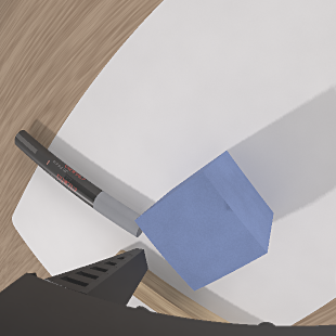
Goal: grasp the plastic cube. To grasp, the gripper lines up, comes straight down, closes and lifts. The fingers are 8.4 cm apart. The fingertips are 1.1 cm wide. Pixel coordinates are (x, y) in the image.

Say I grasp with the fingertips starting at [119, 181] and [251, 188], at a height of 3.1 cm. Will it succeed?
No.
